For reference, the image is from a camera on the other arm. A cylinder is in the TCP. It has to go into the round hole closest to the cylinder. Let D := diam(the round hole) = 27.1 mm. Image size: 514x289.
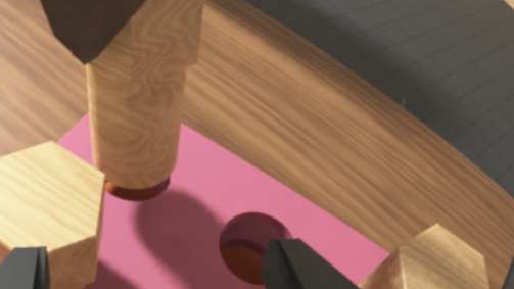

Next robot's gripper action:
Swing the cylinder's top 4.4° to the right and 4.3° toward the viewer, pivoting on its tip. Shift the cylinder 5.7 mm away from the viewer. Then guide it straight in.
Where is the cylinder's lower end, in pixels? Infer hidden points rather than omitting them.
[134, 159]
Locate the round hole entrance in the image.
[133, 168]
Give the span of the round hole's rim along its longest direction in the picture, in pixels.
78
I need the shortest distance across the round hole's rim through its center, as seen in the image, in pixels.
63
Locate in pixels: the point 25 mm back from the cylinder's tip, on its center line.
[136, 102]
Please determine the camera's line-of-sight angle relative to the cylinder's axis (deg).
40.7
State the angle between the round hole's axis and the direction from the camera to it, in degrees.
35.3
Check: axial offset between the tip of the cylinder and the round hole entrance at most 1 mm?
no
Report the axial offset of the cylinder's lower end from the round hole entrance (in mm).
12.9
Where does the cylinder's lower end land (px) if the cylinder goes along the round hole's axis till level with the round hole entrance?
[131, 181]
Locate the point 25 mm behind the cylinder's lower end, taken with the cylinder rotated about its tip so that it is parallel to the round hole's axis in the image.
[142, 107]
